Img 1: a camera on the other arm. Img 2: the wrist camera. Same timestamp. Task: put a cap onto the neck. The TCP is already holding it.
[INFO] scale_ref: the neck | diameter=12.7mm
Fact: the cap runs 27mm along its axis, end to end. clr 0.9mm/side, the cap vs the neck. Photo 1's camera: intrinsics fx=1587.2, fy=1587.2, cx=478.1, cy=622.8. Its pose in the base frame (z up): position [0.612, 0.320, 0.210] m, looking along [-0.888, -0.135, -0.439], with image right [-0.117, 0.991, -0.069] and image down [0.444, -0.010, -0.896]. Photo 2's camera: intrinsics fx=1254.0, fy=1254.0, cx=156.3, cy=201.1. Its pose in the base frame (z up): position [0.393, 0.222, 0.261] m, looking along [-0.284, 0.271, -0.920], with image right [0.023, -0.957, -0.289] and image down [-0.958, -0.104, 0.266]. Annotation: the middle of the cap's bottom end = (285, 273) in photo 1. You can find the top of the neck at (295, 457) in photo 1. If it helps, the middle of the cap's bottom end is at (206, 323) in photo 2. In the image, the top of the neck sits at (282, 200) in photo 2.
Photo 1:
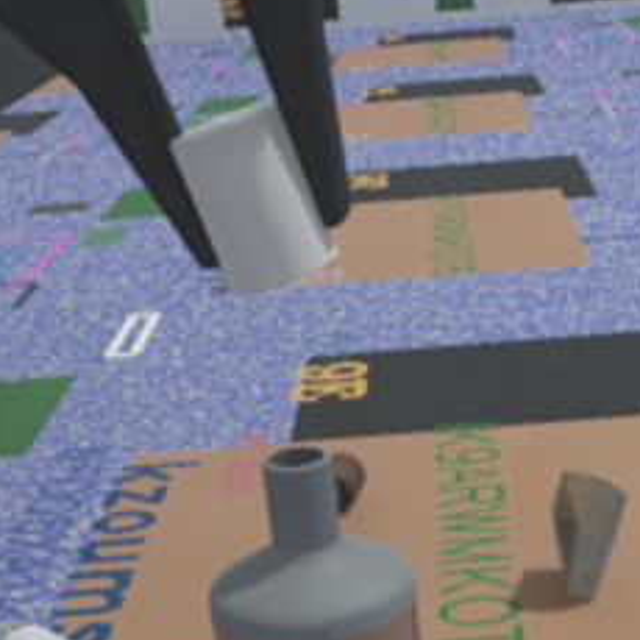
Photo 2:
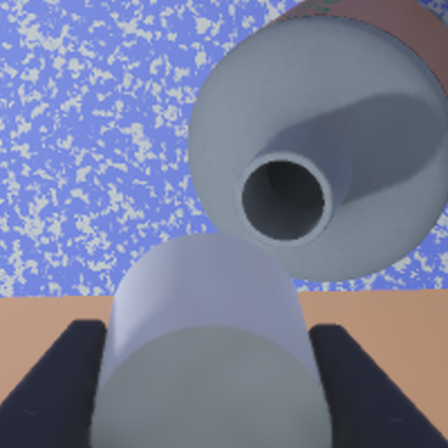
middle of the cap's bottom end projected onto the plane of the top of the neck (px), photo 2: (271, 232)
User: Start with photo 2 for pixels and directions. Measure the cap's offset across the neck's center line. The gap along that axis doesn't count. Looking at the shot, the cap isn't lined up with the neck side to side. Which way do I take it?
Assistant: Right
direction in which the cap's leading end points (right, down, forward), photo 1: [0.33, 0.85, 0.42]
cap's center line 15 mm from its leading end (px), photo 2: (208, 381)
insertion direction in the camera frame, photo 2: [0.29, -0.27, 0.92]
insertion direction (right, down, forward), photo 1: [0.07, 0.90, 0.44]
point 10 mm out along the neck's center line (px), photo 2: (265, 223)
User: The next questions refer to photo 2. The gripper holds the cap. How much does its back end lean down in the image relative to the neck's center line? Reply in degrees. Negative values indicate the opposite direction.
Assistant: -1
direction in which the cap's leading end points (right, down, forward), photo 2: [0.02, -0.25, 0.97]
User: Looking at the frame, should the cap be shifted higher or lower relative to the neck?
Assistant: Higher
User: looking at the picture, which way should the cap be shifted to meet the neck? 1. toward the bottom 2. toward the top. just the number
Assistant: 2
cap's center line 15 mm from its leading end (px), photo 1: (251, 189)
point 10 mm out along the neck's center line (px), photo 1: (289, 404)
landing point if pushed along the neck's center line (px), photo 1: (307, 448)
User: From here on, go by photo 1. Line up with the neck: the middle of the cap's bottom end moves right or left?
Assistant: left
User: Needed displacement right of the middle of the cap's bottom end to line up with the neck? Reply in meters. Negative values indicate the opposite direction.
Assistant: -0.0023
